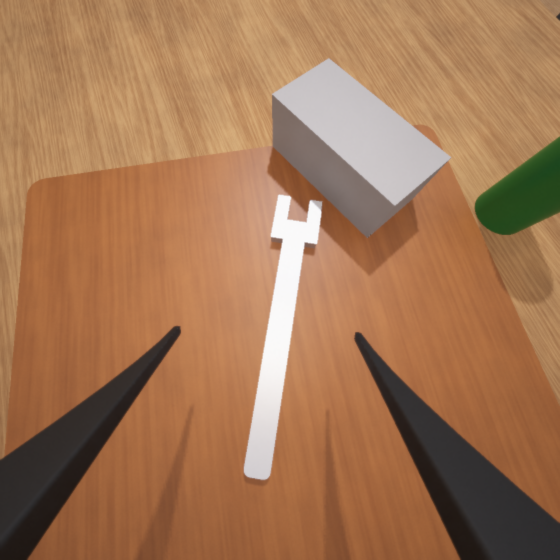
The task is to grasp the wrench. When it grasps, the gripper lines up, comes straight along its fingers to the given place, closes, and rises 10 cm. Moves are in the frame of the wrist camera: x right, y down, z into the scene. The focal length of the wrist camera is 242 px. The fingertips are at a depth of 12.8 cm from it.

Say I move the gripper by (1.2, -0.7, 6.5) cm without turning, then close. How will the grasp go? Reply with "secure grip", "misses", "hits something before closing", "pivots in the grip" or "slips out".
secure grip
